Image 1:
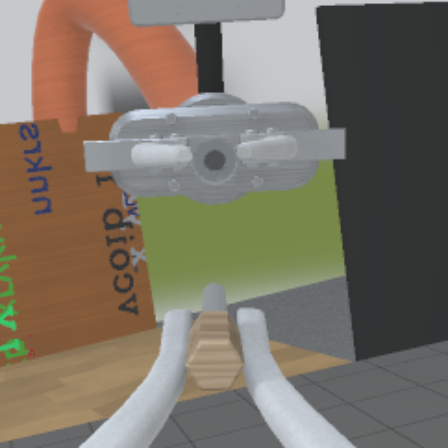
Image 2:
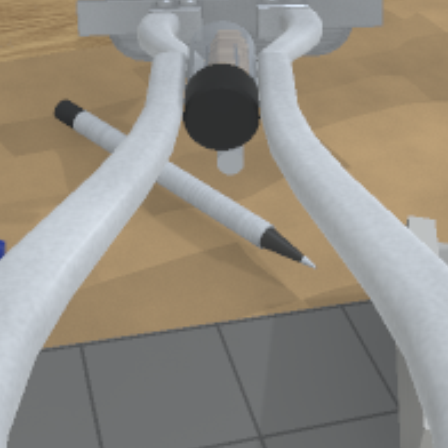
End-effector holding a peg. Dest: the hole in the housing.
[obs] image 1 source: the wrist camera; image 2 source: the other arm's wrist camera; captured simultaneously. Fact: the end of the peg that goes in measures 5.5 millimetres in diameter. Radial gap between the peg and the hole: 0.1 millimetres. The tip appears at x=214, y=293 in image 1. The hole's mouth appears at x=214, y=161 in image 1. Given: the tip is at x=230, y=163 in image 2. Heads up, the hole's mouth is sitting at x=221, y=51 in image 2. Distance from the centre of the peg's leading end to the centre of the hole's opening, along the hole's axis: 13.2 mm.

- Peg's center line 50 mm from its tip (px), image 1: x=214, y=352
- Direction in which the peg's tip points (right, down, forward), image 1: [0.01, -0.18, 0.98]
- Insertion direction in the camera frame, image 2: [0.00, 0.41, -0.91]
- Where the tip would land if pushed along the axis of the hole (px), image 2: x=230, y=200
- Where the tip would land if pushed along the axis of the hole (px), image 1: x=214, y=283

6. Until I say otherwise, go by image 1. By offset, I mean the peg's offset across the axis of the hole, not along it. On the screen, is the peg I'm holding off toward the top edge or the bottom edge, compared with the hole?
bottom
